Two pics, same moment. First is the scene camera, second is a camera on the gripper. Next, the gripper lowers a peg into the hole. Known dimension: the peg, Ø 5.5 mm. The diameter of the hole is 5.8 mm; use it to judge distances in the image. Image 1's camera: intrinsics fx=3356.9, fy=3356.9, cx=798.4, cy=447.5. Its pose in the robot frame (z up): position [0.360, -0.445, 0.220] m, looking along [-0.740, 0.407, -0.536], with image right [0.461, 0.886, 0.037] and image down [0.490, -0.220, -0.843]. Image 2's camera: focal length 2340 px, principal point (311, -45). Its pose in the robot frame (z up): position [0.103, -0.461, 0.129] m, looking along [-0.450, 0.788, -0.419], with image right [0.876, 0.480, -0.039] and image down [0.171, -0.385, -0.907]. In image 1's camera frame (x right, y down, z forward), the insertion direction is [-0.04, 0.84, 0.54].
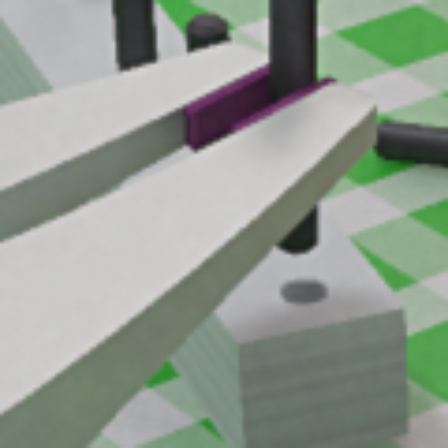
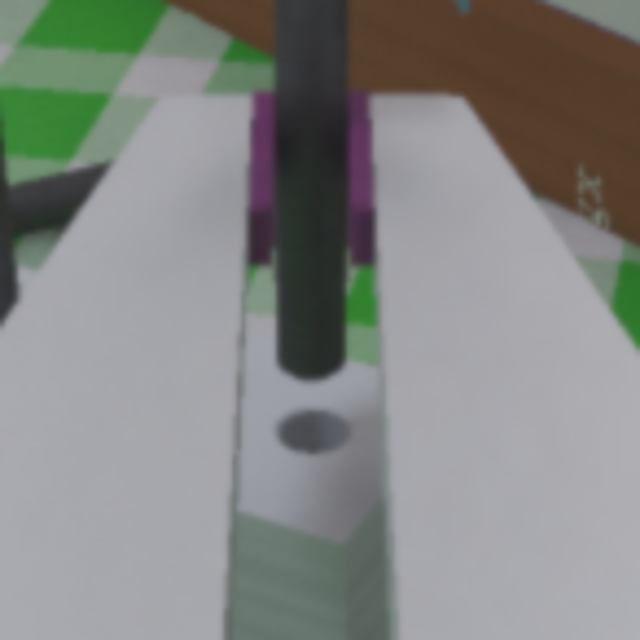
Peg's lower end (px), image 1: (296, 246)
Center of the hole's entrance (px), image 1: (304, 290)
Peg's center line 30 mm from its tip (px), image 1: (292, 18)
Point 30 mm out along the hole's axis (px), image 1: (293, 64)
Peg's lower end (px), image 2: (311, 367)
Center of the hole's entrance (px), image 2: (314, 429)
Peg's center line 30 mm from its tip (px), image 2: (311, 17)
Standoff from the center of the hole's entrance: 6.5 mm
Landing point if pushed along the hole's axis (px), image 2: (314, 437)
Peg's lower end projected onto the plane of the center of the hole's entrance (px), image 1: (298, 294)

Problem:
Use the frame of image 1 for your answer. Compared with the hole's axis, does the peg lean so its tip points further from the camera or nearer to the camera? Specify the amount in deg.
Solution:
Further, 1°

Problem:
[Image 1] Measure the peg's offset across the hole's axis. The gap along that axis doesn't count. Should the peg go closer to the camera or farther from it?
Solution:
Farther

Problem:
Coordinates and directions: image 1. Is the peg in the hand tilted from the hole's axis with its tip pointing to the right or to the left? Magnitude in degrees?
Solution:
Left, 2°

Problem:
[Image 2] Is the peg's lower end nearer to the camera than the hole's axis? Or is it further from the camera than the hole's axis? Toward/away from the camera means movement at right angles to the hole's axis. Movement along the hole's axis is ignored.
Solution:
Nearer

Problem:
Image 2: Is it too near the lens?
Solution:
Yes

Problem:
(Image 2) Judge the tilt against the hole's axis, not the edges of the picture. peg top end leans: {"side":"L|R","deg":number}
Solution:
{"side":"R","deg":2}

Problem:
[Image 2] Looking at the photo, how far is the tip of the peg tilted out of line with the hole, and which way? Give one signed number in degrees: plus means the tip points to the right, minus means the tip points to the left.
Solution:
-2°
